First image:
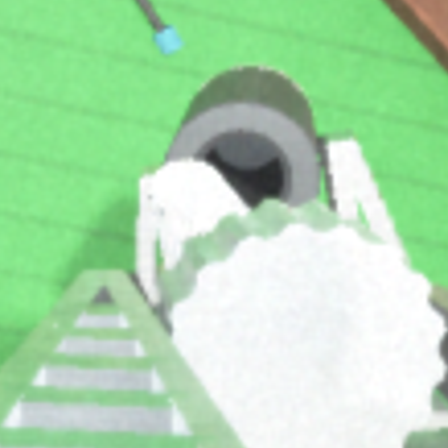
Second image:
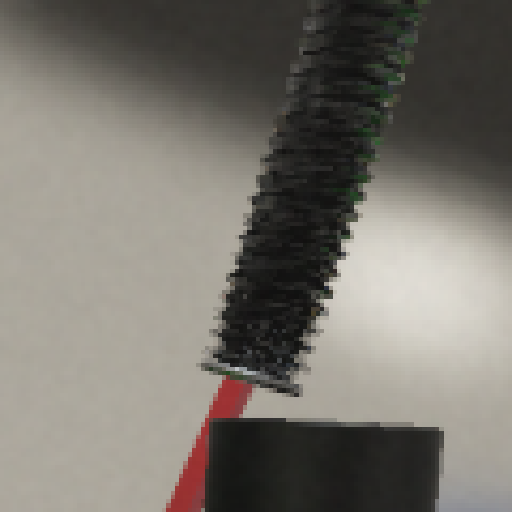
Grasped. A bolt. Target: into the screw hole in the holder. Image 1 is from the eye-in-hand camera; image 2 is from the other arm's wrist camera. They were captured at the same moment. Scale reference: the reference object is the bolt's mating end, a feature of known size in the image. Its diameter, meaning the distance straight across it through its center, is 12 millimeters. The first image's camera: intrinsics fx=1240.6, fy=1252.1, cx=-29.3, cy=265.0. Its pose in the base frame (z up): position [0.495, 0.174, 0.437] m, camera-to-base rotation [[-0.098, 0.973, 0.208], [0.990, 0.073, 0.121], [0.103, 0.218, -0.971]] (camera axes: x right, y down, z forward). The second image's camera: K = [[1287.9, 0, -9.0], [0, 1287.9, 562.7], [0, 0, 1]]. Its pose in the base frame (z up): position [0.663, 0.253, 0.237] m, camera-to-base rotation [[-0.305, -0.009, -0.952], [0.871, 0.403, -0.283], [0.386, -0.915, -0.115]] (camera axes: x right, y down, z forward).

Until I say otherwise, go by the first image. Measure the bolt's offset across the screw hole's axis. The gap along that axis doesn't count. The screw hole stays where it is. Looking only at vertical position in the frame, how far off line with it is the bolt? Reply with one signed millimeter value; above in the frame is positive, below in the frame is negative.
-2.0 mm
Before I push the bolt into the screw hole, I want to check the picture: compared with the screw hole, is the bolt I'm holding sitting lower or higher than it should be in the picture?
lower
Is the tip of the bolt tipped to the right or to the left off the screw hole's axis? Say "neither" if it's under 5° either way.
left
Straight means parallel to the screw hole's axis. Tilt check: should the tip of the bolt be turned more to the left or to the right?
right
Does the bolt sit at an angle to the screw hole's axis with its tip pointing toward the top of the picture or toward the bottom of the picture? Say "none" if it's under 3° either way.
none
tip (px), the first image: x=184, y=196
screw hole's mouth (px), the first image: x=239, y=180
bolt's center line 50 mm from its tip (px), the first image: x=253, y=294
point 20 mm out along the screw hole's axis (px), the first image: x=234, y=209
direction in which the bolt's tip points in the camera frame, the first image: [0.00, -0.28, 0.96]
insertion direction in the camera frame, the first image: [0.24, -0.27, 0.93]
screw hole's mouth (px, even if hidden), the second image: x=324, y=423
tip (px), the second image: x=248, y=382
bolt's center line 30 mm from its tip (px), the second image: x=336, y=105
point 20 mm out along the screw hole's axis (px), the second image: x=338, y=235
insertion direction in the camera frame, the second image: [-0.05, 0.99, 0.10]
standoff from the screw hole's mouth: 3.9 mm
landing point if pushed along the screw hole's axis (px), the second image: x=246, y=419
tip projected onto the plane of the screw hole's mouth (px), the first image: x=186, y=190
